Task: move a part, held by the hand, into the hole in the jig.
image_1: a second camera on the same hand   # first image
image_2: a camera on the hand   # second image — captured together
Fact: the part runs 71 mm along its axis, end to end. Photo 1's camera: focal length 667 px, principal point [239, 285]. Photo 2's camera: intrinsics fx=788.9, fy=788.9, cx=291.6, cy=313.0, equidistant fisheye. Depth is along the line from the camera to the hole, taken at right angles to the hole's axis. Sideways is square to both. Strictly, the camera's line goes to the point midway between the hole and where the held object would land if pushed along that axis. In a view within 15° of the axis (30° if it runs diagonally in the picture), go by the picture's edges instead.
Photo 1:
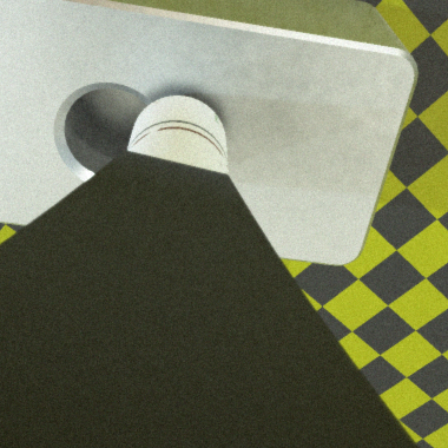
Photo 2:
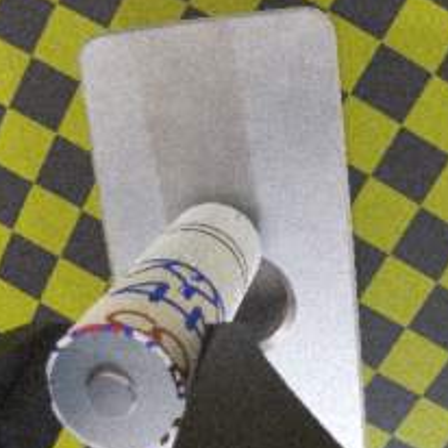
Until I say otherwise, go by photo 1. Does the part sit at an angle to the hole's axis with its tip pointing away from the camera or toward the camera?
away

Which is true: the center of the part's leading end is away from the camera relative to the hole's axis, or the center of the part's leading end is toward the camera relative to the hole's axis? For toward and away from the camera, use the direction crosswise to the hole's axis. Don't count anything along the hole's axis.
toward

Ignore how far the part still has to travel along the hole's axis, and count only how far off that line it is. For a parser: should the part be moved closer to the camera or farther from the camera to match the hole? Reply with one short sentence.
It should be moved farther from the camera.
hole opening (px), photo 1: [111, 138]
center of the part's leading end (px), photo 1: [179, 141]
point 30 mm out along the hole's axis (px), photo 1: [89, 201]
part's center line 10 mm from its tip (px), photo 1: [177, 158]
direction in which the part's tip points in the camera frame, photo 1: [-0.04, -0.52, 0.85]
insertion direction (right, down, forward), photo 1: [-0.02, -0.58, 0.81]
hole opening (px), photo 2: [239, 305]
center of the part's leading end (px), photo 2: [214, 249]
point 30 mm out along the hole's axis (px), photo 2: [224, 361]
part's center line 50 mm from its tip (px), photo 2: [151, 337]
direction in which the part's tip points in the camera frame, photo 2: [0.11, -0.36, 0.92]
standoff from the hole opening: 4 mm
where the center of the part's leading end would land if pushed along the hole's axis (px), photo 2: [216, 243]
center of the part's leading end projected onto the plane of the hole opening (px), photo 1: [180, 134]
